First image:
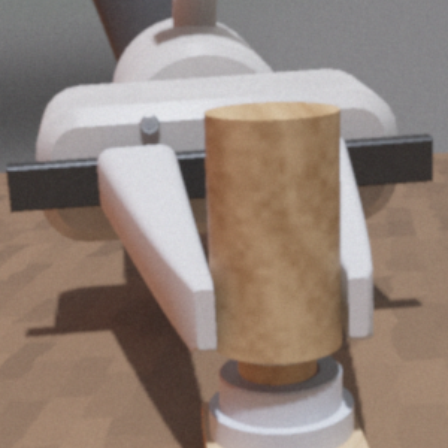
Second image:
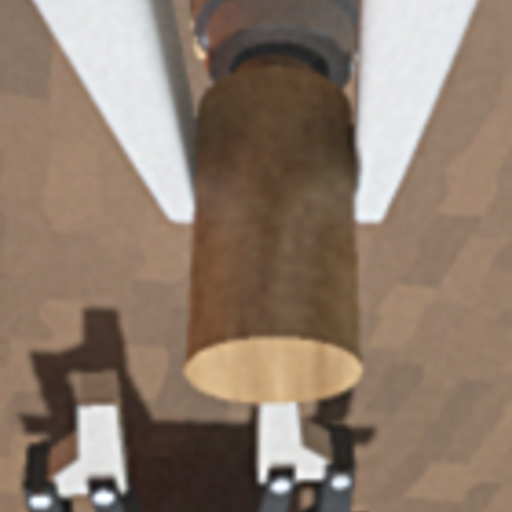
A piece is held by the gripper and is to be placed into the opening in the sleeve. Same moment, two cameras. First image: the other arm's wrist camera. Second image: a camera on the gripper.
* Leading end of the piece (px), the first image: [277, 372]
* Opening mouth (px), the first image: [279, 369]
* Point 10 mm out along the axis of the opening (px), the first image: [277, 316]
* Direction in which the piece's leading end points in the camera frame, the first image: [0.04, 0.96, 0.28]
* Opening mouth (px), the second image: [279, 70]
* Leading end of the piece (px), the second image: [275, 82]
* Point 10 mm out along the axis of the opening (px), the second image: [278, 128]
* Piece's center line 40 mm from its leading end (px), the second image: [274, 330]
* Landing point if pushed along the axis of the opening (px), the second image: [275, 79]
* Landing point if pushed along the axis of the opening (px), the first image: [277, 374]

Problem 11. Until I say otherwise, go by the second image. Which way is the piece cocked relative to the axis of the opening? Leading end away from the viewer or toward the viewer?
Away

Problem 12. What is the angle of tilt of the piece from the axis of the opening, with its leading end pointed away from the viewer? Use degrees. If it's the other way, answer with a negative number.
3

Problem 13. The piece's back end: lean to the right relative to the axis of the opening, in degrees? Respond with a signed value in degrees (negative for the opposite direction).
1

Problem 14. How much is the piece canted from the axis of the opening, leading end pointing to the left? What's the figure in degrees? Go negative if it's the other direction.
1

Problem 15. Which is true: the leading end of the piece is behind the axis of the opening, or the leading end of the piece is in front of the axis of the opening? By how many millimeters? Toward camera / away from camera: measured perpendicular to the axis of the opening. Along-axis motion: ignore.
Behind, 2.5 mm

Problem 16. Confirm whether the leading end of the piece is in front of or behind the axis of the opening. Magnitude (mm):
Behind, 2.5 mm

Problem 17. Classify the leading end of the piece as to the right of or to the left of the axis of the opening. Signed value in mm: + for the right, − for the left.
-0.6

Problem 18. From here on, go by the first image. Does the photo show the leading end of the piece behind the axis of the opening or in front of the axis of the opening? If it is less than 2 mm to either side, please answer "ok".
In front

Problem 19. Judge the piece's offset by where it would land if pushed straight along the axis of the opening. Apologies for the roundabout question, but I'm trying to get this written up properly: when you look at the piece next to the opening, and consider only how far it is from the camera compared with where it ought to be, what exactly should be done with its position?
Move it farther from the camera
